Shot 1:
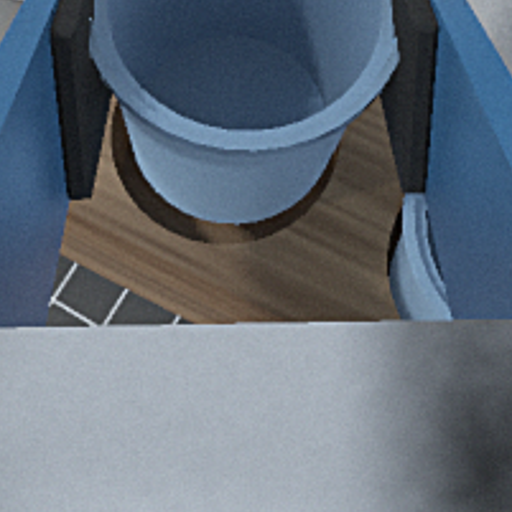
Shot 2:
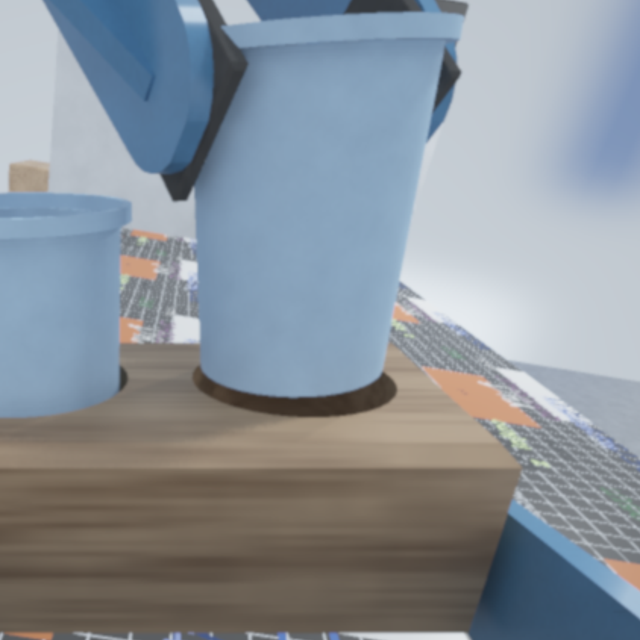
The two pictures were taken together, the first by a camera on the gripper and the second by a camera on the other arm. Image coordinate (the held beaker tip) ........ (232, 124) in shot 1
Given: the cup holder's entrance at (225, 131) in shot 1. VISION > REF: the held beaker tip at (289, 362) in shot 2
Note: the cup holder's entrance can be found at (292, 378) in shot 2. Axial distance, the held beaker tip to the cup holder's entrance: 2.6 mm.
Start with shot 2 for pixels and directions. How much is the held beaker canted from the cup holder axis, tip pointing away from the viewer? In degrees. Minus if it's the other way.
2

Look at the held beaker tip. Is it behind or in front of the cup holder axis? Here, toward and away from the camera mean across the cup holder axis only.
in front

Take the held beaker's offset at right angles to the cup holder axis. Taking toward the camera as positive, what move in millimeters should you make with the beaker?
-0.7 mm

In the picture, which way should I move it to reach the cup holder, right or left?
right

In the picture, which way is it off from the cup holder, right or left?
left
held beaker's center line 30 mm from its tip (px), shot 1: (241, 32)
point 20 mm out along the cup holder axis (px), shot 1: (221, 76)
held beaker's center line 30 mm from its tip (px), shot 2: (306, 128)
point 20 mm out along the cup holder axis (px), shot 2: (309, 236)
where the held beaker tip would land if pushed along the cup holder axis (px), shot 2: (287, 379)
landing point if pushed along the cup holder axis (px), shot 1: (232, 131)
